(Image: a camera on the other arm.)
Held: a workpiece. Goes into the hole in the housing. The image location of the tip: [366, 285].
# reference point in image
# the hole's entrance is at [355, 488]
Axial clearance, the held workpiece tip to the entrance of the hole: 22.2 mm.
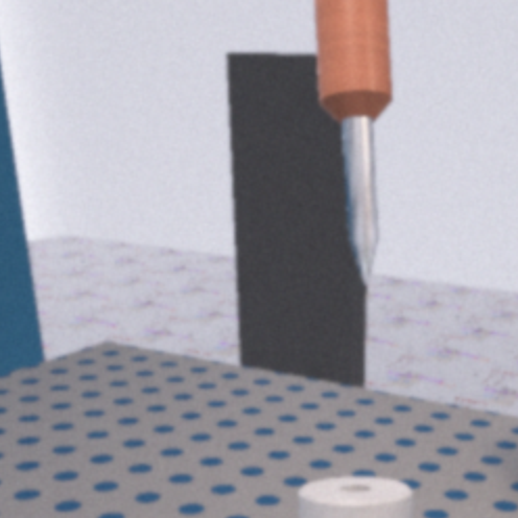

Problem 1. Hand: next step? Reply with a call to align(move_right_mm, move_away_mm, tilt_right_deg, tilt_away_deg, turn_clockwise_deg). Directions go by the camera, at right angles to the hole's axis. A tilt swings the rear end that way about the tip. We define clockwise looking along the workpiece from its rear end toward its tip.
align(-1.4, -0.1, 3, -6, 0)
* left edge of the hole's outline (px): [339, 488]
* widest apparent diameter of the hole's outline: 31 px
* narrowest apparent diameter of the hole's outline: 7 px
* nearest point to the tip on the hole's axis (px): [353, 285]
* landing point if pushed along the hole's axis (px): [367, 487]
